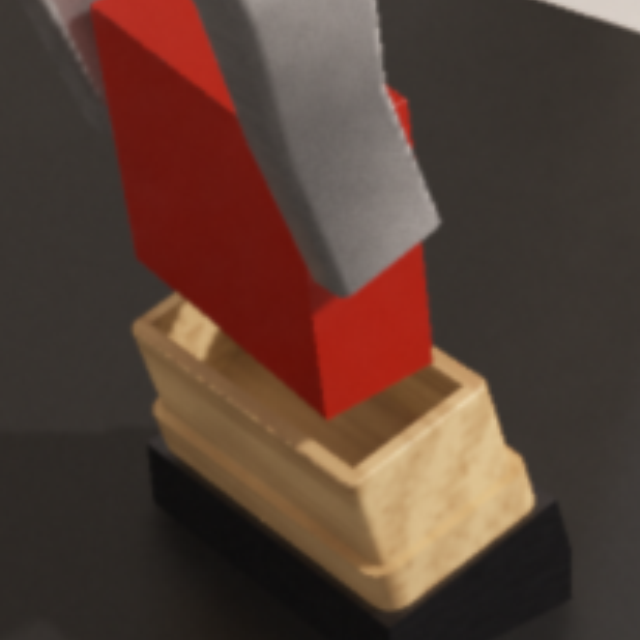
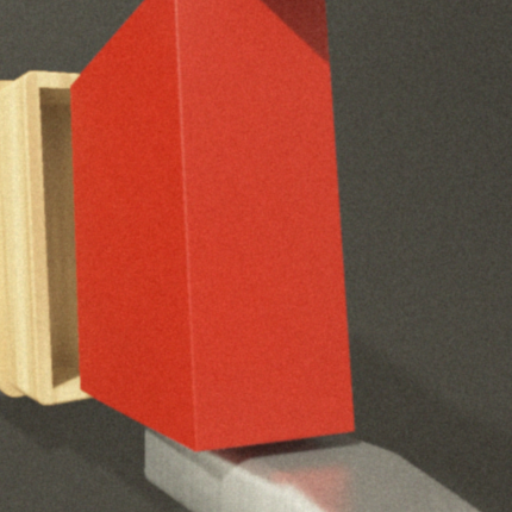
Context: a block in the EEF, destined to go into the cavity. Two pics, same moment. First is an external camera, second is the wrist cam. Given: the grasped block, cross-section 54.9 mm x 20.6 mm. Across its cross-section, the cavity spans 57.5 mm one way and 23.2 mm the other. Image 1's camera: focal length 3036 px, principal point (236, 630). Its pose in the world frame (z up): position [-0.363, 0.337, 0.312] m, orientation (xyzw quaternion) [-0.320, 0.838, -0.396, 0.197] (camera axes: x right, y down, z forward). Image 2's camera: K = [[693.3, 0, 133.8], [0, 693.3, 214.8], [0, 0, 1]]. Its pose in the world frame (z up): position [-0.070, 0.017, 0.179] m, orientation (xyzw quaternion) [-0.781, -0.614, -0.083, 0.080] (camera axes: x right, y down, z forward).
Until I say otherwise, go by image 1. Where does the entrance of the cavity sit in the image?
(302, 353)
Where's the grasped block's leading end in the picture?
(280, 309)
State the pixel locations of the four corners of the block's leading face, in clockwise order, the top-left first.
(136, 258), (238, 206), (433, 363), (326, 421)
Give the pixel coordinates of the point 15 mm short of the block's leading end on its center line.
(269, 235)
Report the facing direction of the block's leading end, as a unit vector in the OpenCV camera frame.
[0.12, 0.70, 0.70]
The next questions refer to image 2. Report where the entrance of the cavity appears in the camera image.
(100, 234)
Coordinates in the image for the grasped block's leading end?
(128, 233)
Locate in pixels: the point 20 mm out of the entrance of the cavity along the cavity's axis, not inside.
(149, 233)
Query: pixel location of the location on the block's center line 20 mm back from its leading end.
(169, 224)
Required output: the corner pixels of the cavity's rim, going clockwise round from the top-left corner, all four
(38, 86), (145, 92), (158, 372), (52, 389)
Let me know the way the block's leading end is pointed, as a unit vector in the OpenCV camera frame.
[-0.33, 0.10, 0.94]
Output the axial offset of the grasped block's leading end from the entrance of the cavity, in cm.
1.0
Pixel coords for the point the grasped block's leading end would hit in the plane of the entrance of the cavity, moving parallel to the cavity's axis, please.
(104, 234)
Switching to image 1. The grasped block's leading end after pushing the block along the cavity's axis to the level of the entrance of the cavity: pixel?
(297, 356)
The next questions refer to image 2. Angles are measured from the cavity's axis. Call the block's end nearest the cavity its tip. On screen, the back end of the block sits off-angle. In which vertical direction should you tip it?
Down
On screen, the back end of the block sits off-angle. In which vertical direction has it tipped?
Up
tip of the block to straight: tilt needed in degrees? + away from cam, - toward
-8°
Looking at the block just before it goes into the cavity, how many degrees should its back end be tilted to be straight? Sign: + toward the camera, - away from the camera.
-8°
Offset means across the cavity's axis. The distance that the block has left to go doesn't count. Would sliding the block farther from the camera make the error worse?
Yes
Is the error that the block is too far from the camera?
Yes
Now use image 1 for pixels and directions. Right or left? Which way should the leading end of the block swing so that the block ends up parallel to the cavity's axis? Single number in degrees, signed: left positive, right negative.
-9
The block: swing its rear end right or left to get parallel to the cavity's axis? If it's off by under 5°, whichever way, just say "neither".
left
